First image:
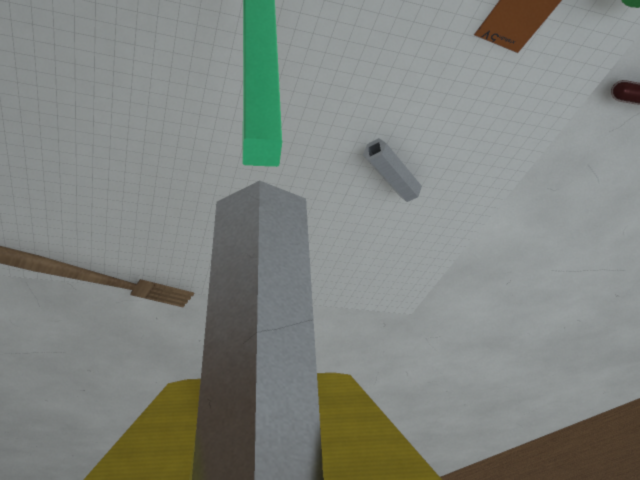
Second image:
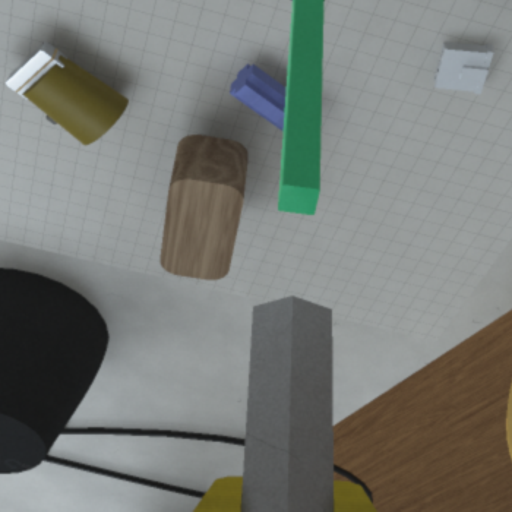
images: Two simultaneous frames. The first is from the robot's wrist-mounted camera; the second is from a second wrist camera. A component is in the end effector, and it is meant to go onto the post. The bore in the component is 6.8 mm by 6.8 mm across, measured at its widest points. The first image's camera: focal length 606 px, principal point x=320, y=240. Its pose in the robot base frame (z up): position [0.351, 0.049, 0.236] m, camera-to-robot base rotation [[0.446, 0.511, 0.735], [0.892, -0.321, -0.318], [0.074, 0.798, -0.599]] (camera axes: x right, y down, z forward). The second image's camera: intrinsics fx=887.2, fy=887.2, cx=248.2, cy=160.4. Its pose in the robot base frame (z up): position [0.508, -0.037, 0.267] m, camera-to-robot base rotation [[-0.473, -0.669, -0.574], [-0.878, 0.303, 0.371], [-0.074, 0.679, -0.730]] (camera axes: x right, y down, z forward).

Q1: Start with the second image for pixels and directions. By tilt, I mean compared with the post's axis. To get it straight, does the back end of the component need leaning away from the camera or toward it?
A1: Toward the camera
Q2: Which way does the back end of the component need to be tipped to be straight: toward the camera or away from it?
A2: The back end needs to be tipped toward the camera.
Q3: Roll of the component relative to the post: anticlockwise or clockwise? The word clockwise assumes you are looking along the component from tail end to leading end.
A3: Anticlockwise
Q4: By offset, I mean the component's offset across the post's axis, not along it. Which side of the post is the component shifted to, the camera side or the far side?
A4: The far side, 6.7 mm.
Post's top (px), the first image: x=262, y=152
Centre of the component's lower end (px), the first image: x=263, y=217
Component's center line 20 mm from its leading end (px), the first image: x=261, y=335
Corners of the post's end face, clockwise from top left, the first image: x=243, y=138, x=282, y=140, x=279, y=166, x=242, y=165
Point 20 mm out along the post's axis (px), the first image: x=264, y=248
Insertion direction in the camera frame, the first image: [-0.07, -0.80, 0.60]
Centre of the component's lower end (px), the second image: x=292, y=318
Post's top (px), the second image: x=298, y=200
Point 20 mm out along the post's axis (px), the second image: x=294, y=294
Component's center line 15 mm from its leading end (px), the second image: x=289, y=408
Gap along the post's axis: 19.4 mm
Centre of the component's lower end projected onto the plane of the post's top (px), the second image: x=296, y=227
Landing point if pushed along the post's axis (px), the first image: x=260, y=122
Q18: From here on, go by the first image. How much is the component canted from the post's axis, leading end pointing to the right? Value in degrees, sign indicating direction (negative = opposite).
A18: 1.3
